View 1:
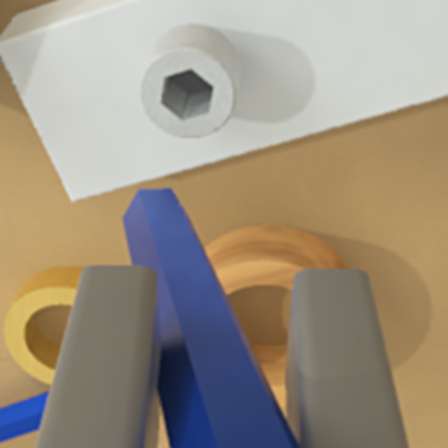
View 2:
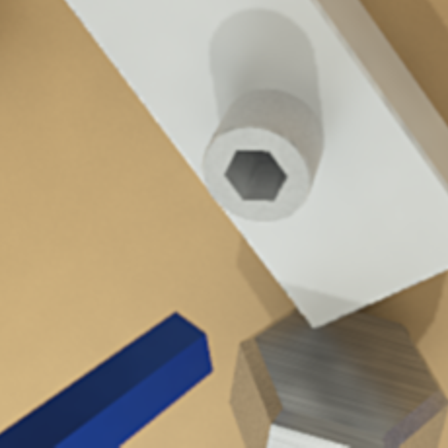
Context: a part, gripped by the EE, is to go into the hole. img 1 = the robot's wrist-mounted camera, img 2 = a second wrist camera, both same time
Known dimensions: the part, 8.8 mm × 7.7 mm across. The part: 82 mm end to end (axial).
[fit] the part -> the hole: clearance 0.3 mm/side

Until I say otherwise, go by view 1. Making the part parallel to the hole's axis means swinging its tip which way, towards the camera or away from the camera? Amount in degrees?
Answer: towards, 20°

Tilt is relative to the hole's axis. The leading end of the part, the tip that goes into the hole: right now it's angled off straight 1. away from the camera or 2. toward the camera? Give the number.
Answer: 1

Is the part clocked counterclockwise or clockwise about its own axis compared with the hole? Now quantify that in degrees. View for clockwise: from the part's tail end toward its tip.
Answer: clockwise, 21°

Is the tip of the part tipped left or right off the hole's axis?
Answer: left

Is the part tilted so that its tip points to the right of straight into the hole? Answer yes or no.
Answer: no

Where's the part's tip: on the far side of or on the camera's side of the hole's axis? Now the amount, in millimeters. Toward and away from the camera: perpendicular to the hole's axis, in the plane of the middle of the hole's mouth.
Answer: far side, 0.6 mm

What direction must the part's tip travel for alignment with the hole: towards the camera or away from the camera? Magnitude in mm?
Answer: towards, 0.6 mm

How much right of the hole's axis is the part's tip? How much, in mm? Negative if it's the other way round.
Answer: 0.5
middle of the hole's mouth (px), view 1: [186, 95]
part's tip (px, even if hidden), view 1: [155, 216]
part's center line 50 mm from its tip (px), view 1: [202, 353]
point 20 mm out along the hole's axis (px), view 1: [170, 150]
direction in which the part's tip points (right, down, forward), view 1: [-0.15, -0.25, 0.96]
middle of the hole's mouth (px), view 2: [255, 175]
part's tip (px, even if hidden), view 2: [185, 346]
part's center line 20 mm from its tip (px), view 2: [62, 438]
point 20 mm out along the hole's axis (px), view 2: [220, 256]
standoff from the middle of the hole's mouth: 37.9 mm
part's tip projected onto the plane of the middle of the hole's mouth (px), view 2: [259, 172]
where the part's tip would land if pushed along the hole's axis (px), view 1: [189, 99]
